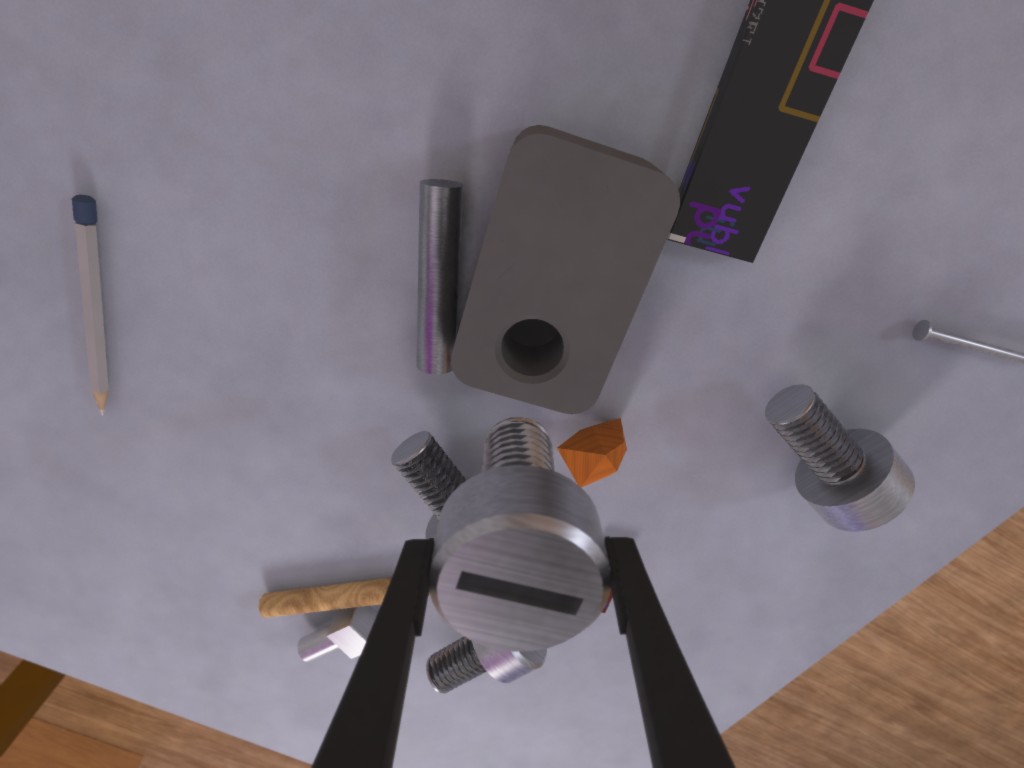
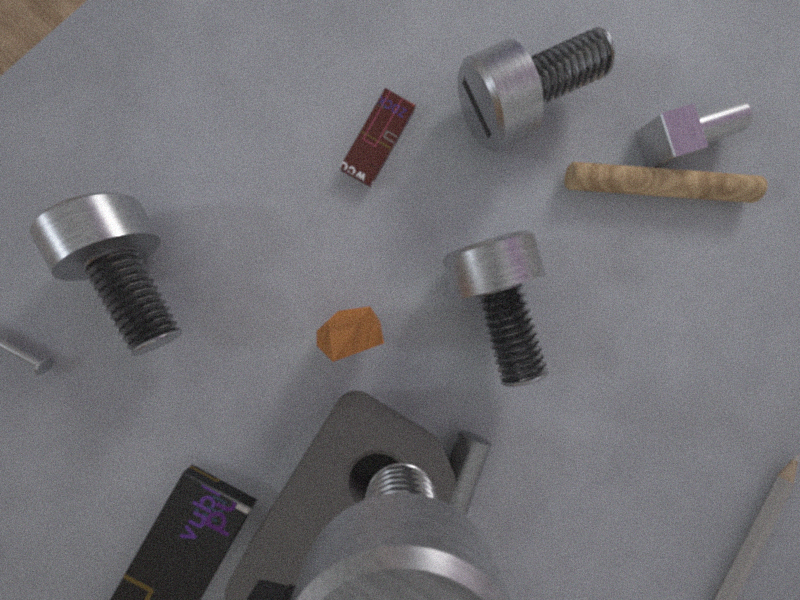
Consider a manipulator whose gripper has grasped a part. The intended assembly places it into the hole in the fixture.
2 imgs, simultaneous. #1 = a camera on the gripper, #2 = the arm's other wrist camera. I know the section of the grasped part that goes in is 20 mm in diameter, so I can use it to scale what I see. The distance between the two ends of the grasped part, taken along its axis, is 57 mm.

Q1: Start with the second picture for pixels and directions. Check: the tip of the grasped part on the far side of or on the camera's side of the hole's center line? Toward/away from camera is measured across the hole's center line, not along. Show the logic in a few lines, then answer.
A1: The second picture: tip at [401, 497], hole at [377, 484]
The first picture: tip at [518, 444], hole at [532, 350]
Let g be the gap along the axis, d the offset away from the second picture's camera, and s the offset to the right in the second picture
s ≈ 7.3 mm
In the second picture it looks 3.1 mm out along the axis: 0.39 g + 0.92 d - 0.05 s = 3.1
In the first picture it looks 27.7 mm out along the axis: 0.41 g - 0.87 d + 0.27 s = 27.7
Solving: g = 37.2 mm, d = -12.0 mm
So: Camera's side
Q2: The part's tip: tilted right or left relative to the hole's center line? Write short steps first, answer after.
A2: Tip at [401, 497]
30 mm back along its center line: [401, 565]
If it were straight, that would be at [408, 562]
The difference has a component of 6.6 px left
At about 4.87 px/mm, that's 6.6 / 4.87 = 1.4 mm
Its rear end leans asin(1.4 / 30) = 3° that way, so its tip points right
So: Right
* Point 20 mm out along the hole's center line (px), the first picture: [531, 377]
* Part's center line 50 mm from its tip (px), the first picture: [519, 568]
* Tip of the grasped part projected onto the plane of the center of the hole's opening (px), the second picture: [396, 451]
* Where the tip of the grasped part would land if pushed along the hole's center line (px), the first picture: [521, 385]
